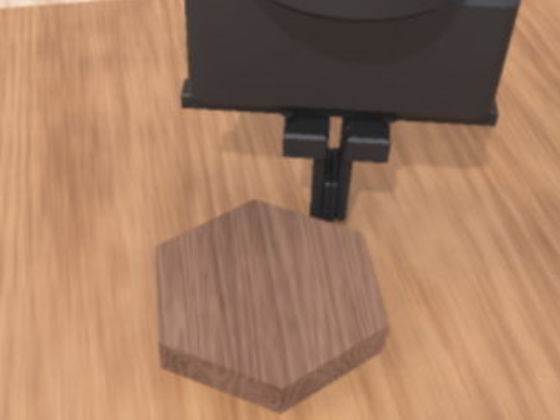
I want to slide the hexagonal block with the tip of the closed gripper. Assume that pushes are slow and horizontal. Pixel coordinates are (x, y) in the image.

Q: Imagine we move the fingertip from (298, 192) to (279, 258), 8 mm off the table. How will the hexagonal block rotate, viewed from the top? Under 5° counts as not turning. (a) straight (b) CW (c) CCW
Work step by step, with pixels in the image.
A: In the image, it goes mostly down.
The center of mass is at (266, 297).
The push's line passes through the center of mass.
Pushing down, through the center of mass, slides it with almost no turn.
Answer: a
